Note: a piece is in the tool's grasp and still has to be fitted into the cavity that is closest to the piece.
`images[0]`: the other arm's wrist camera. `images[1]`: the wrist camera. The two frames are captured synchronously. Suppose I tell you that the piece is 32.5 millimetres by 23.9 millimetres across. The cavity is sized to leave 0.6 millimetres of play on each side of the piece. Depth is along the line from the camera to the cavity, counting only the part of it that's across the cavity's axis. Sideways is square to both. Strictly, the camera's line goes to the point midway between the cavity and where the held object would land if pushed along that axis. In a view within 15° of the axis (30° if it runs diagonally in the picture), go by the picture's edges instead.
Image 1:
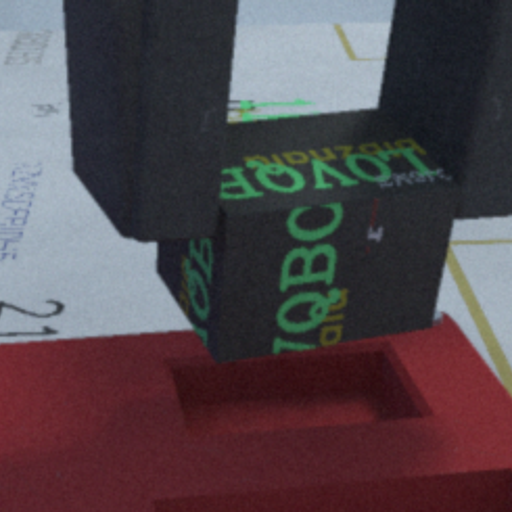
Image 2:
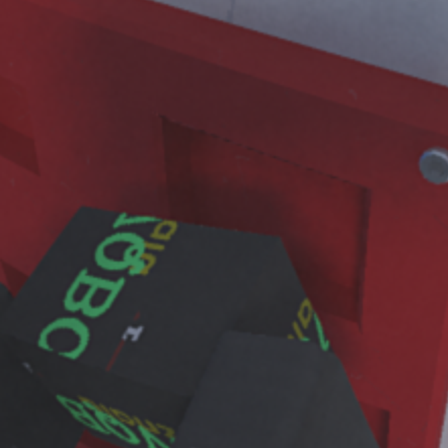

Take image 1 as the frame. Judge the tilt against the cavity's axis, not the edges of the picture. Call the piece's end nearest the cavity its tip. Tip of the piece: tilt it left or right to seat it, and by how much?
Right by 6°
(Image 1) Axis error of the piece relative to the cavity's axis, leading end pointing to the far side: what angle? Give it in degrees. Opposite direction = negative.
10
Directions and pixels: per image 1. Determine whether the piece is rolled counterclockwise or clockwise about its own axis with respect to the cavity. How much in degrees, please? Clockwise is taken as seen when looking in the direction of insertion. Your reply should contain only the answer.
14° counterclockwise
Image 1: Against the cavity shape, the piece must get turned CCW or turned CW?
CW
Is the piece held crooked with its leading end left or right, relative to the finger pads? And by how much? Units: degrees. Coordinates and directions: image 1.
3° right
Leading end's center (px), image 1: [292, 300]
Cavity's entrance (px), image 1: [292, 385]
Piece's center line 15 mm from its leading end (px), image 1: [303, 202]
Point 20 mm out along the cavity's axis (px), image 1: [292, 253]
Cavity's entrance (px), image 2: [253, 228]
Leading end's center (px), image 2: [205, 285]
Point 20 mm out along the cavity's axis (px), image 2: [179, 316]
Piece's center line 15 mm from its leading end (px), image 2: [155, 378]
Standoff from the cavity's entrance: 13.3 mm
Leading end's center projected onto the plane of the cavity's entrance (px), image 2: [252, 230]
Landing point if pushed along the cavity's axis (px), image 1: [291, 386]
